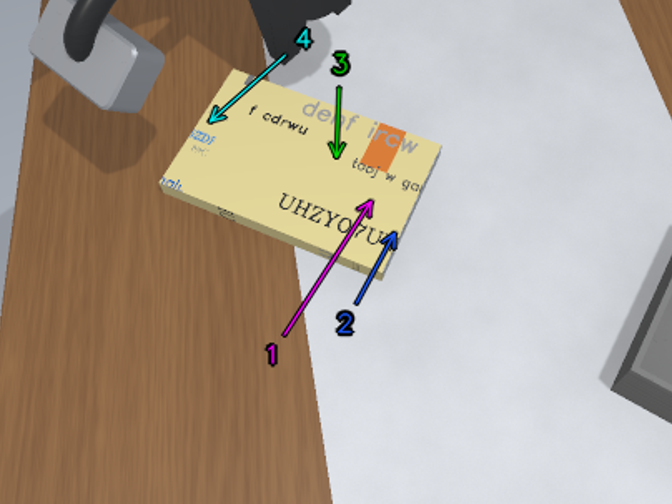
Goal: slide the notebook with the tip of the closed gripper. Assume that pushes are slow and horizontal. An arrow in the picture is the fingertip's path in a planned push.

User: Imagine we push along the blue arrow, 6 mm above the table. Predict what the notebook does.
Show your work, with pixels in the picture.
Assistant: The push goes from [356, 303] to [394, 233].
In the picture, it goes mostly up.
The center of mass is at [302, 168].
The push's line passes right of the center of mass.
Pushing up, right of the center of mass, turns it counterclockwise.
Answer: It slides, and turns counterclockwise by about 20° (seen from above).
